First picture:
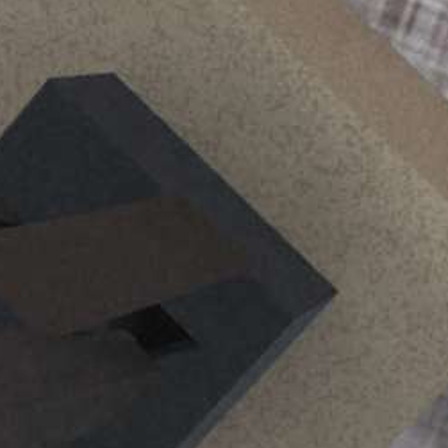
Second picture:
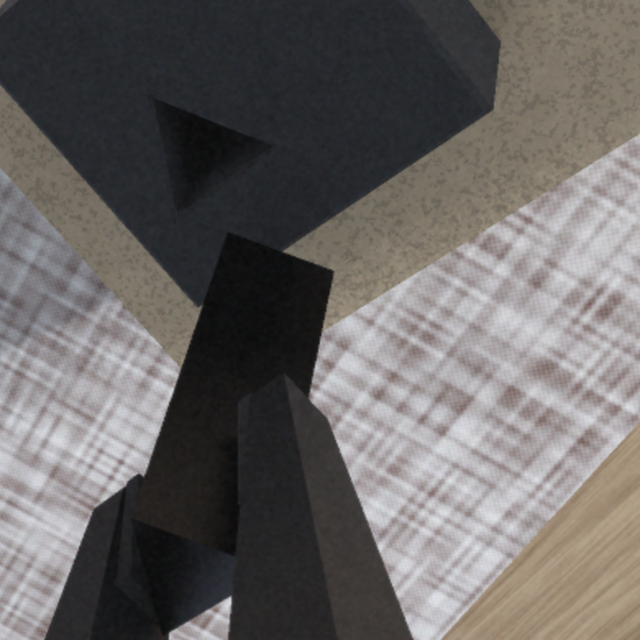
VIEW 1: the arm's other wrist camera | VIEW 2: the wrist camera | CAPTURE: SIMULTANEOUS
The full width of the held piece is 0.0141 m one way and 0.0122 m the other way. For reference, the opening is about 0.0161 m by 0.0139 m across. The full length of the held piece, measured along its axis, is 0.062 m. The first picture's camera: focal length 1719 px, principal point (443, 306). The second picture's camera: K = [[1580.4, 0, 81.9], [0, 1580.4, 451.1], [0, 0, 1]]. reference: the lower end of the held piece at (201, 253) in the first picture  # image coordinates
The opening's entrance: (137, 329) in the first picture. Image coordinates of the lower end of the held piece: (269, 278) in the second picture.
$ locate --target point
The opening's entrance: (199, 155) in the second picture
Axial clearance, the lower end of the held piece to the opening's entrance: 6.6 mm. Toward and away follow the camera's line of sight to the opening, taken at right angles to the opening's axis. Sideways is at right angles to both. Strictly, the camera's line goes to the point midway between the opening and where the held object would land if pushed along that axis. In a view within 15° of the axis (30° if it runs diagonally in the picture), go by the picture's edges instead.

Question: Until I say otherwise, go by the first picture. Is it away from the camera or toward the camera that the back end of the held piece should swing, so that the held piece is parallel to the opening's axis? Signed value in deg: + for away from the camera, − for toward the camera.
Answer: -1
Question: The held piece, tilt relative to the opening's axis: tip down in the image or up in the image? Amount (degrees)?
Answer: Down, 2 degrees
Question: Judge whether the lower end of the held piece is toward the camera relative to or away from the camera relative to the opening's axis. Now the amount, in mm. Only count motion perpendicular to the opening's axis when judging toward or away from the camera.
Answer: Toward, 15.5 mm
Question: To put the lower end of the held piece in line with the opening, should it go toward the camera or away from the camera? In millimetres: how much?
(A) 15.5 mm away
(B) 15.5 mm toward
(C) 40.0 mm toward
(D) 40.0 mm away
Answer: A
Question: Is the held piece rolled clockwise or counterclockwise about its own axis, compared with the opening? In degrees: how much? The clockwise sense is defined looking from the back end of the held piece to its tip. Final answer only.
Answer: Counterclockwise, 1 degree
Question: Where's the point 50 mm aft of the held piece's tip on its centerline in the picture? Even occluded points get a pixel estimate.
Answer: (25, 305)
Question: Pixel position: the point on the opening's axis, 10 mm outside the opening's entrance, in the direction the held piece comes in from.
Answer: (109, 343)
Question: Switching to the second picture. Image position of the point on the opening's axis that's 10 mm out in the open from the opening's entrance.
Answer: (183, 188)
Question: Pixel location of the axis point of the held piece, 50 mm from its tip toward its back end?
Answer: (207, 504)
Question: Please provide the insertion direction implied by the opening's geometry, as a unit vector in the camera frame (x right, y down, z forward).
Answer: [0.25, -0.56, 0.79]
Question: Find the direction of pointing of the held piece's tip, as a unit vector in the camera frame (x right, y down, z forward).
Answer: [0.22, -0.54, 0.81]
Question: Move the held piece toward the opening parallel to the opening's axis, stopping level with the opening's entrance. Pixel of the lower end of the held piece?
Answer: (277, 254)
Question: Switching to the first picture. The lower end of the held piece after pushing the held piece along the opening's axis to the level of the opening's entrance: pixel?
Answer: (217, 246)
